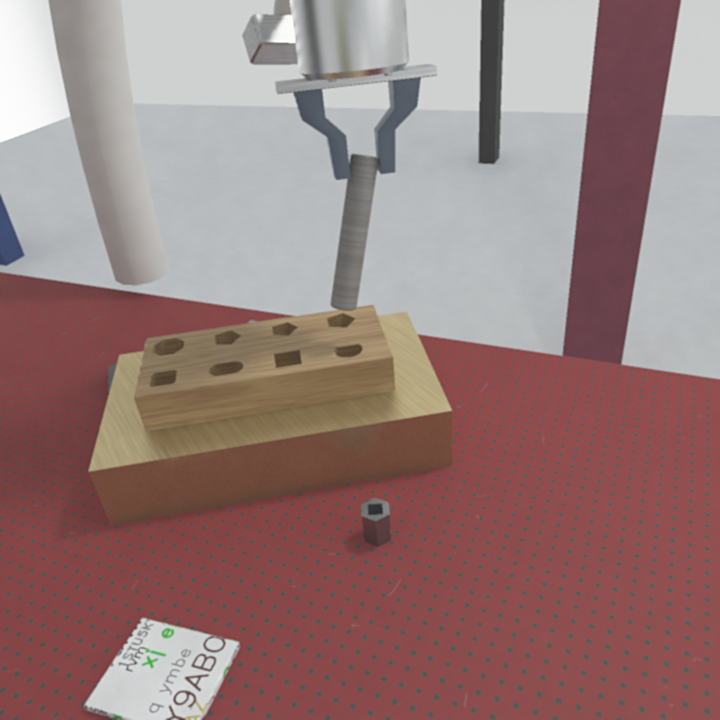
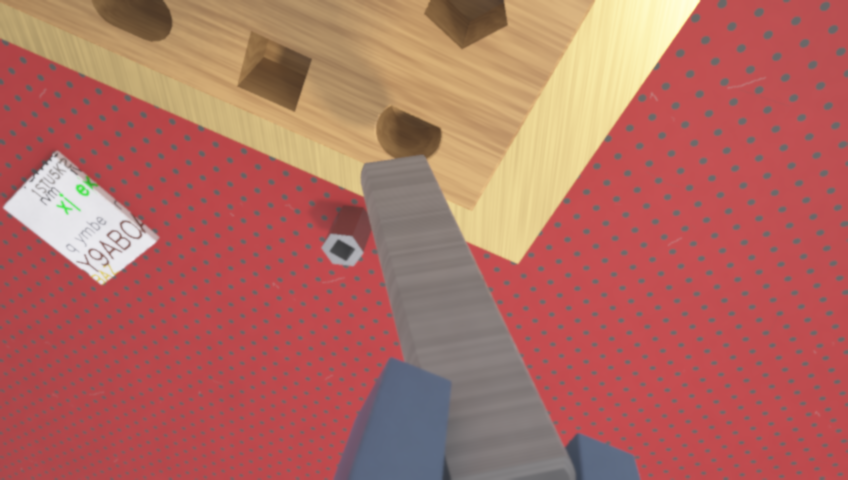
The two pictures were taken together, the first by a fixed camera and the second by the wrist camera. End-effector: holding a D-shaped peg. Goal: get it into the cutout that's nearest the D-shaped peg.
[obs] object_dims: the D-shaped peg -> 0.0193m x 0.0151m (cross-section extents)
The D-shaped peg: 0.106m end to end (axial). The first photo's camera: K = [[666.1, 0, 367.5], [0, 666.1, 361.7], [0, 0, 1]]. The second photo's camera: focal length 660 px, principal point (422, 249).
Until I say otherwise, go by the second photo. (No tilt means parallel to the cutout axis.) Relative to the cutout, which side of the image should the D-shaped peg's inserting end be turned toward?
Right
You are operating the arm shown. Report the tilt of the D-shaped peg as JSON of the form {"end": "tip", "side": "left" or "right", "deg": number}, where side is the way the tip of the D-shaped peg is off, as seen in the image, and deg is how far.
{"end": "tip", "side": "left", "deg": 16.2}
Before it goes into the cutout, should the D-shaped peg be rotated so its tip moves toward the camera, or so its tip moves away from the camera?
It should be rotated so its tip moves toward the camera.
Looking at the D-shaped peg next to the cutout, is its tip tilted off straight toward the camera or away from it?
Its tip is tilted off away from the camera.
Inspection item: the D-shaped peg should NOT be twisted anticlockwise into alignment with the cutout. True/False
True
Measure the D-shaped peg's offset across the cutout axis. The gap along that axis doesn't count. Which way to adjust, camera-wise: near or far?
Far.
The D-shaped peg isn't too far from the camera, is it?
No, it isn't.
